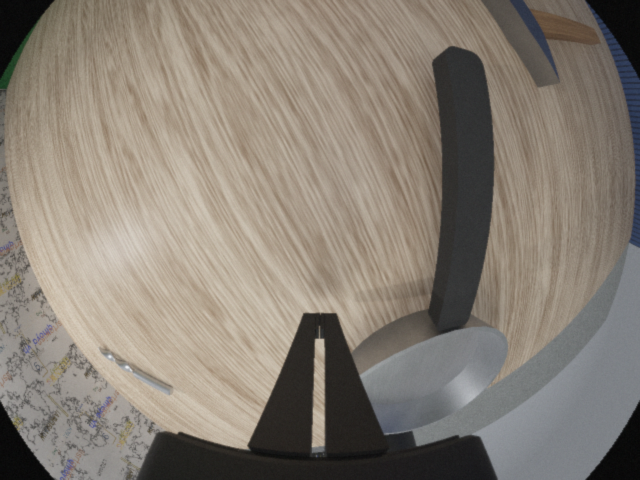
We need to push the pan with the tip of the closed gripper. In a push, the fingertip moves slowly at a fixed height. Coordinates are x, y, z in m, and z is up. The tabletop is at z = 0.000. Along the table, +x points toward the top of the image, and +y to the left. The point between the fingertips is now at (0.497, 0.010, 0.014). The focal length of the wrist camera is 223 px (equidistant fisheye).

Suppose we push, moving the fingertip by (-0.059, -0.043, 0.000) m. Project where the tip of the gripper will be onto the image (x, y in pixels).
(378, 375)

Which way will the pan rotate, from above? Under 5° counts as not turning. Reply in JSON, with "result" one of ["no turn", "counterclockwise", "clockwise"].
{"result": "counterclockwise"}
